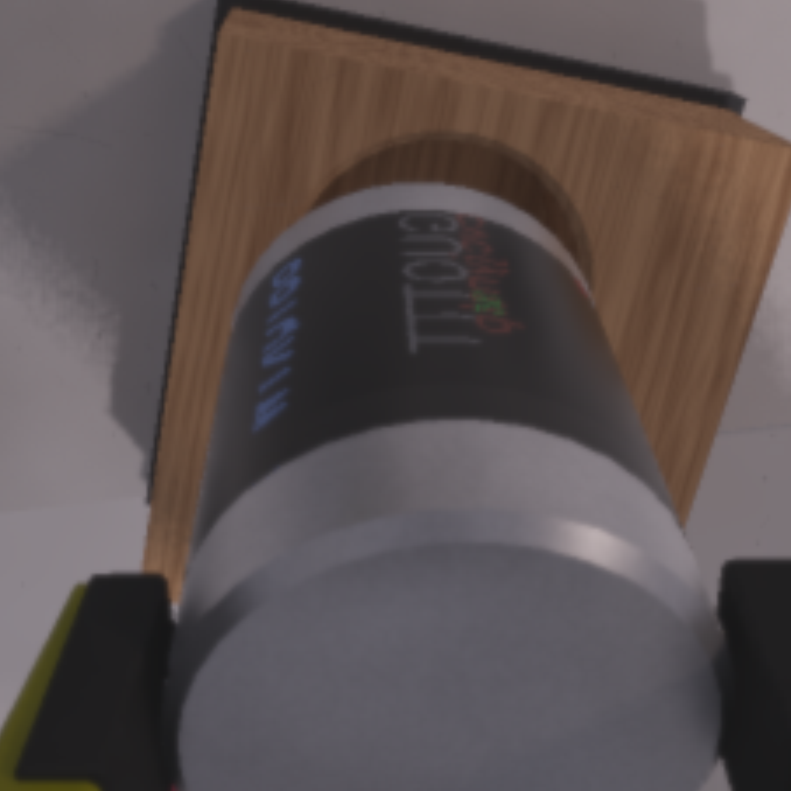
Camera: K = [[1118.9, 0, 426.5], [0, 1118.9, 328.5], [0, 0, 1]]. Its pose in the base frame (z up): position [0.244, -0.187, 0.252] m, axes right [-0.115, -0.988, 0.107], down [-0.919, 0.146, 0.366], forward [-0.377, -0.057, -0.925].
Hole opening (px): (436, 289)
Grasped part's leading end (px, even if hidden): (414, 346)
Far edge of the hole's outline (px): (474, 417)
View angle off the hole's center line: 21 degrees
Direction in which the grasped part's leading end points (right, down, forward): [-0.06, -0.50, 0.86]
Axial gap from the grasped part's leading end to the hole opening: 41.5 mm
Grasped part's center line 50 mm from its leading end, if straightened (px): (457, 514)
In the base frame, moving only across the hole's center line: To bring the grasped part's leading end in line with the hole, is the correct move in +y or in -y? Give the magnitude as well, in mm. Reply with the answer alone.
-y, 7.5 mm
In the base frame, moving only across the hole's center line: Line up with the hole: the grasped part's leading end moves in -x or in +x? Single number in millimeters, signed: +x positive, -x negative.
-6.7
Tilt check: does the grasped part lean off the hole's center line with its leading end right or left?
Right
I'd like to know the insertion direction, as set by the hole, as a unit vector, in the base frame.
[0.00, 0.00, -1.00]
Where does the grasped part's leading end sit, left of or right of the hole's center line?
Left
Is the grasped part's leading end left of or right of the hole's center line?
Left
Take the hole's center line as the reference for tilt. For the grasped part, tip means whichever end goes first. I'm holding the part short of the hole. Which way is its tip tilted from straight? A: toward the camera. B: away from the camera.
A
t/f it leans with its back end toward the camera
false
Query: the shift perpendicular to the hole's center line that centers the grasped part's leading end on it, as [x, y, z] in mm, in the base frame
[-6.7, -7.5, 0.0]
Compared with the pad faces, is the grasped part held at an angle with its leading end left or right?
Left
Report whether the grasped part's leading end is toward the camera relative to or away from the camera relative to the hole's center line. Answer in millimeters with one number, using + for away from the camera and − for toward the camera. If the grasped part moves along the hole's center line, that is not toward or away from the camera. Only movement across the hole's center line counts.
-7.8
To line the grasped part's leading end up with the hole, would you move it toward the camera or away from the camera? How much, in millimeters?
Away, 7.8 mm
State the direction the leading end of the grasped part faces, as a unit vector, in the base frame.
[0.14, -0.06, -0.99]
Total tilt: 9 degrees
